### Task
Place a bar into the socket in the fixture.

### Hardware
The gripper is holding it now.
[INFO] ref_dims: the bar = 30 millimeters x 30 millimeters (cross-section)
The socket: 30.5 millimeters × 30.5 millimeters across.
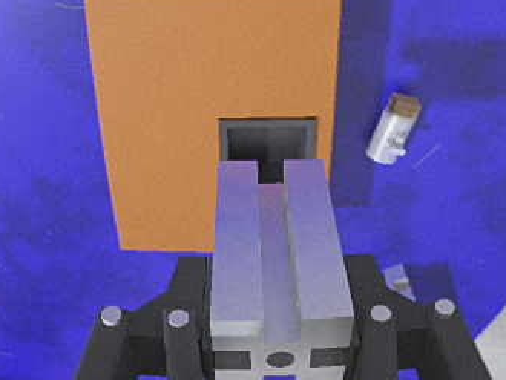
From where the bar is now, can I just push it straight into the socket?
No. Move the bar 2.03 cm to the far side. Then slide it straight in.
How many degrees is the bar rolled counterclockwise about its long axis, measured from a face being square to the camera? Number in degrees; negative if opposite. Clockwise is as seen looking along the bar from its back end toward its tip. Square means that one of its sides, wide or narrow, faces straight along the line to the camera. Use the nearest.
-4
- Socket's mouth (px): [266, 159]
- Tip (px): [269, 200]
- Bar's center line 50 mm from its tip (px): [278, 330]
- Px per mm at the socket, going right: 2.5
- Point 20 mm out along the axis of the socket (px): [268, 191]
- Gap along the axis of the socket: 5.04 cm
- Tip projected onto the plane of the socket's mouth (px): [264, 116]
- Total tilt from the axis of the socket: 0°
